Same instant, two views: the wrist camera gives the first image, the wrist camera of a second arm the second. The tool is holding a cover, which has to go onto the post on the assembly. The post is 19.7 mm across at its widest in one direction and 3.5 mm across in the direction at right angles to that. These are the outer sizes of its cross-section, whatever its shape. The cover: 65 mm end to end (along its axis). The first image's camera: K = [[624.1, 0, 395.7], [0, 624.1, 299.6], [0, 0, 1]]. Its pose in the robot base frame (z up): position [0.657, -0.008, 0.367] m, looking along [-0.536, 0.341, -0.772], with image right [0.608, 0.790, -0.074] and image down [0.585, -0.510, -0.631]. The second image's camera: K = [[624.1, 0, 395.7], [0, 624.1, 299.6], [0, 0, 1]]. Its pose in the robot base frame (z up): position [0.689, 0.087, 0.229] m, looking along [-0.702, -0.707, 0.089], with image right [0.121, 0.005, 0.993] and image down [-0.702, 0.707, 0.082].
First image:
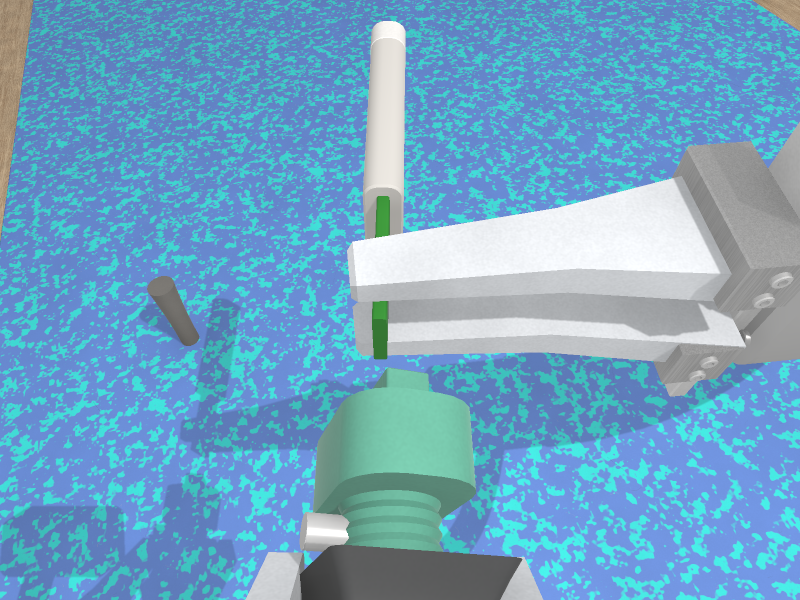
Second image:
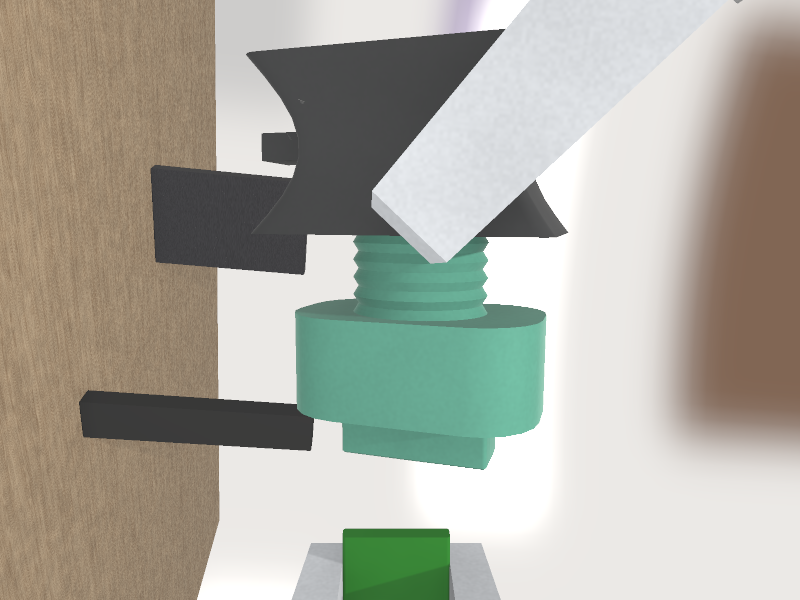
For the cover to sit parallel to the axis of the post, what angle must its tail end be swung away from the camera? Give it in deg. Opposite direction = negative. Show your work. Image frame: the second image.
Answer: Leading end at [418, 451]
50 mm back along its center line: [421, 163]
If it were straight, that would be at [419, 164]
The difference has a component of 0.6 px towards the camera
At about 0.63 px/mm, that's 0.6 / 0.63 = 1.0 mm
Its tail end leans asin(1.0 / 50) = 1° that way, so its leading end points away from the camera
Answer: 1
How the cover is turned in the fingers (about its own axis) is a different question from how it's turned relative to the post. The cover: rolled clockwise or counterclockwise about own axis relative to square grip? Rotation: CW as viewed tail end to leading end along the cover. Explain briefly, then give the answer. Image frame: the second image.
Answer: Across its leading end, its midline runs from [351, 443] to [490, 460]
Square in the fingers, that would run from [346, 451] to [491, 451]
So it's rolled about 18° clockwise
Answer: Clockwise
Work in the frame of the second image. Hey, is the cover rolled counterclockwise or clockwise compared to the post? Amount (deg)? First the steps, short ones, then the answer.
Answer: Across its leading end, its midline runs from [351, 443] to [490, 460]
Matched to the post, that would run from [346, 451] to [491, 451]
So it's rolled about 18° clockwise
Answer: Clockwise, 18 degrees
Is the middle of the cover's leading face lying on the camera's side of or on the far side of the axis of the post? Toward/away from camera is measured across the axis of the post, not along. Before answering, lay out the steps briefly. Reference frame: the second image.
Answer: The second image: leading end at [418, 451], post at [396, 532]
The first image: leading end at [389, 394], post at [379, 340]
Let g be the gap along the axis, d the offset away from the second image's camera, and s the offset to the right in the second image
s ≈ 4.0 mm
In the second image it looks 13.5 mm out along the axis: 0.89 g + 0.45 d - 0.01 s = 13.5
In the first image it looks 2.6 mm across the axis (right is positive): -1.0 d - 0.02 s = 2.6
Solving: g = 16.6 mm, d = -2.7 mm
Answer: Camera's side
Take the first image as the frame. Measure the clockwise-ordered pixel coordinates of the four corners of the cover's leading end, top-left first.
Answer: [387, 366], [429, 372], [391, 419], [354, 414]
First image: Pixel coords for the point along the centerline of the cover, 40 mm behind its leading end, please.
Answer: [389, 586]
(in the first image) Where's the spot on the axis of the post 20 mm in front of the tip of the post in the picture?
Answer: [377, 416]
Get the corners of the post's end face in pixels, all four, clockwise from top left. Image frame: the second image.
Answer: [343, 528], [448, 528], [450, 537], [341, 537]
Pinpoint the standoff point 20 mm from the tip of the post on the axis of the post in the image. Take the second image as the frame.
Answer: [396, 427]
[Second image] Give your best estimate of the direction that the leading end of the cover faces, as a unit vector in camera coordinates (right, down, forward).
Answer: [0.00, 0.99, 0.13]
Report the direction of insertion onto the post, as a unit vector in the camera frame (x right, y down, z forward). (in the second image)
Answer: [0.00, 0.99, 0.11]
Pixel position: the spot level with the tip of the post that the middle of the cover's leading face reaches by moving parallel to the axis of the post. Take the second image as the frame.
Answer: [418, 540]
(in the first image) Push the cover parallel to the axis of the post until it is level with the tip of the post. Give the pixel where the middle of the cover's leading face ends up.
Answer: [390, 332]
